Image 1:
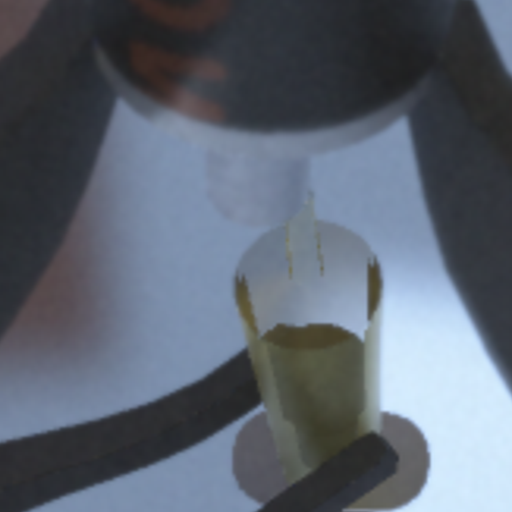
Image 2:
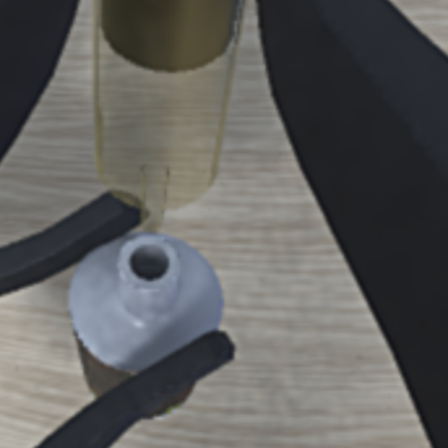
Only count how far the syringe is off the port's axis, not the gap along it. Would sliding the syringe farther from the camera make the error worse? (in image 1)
Yes

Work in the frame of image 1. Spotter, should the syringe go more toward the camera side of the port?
Yes

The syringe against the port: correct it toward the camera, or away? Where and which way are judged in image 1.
toward the camera

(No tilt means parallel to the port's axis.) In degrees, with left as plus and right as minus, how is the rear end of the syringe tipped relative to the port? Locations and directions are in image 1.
-7°

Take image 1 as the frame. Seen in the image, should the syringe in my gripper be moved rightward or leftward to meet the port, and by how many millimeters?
Leftward, 4 mm

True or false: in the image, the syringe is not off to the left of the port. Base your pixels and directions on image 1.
True

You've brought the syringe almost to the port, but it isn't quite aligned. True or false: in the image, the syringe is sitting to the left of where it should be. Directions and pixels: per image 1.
False

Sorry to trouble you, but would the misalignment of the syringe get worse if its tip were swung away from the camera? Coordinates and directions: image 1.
No

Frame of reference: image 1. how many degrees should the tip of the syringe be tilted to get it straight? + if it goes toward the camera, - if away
-5°

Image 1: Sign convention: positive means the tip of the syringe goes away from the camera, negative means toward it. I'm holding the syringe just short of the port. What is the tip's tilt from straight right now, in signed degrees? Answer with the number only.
-5
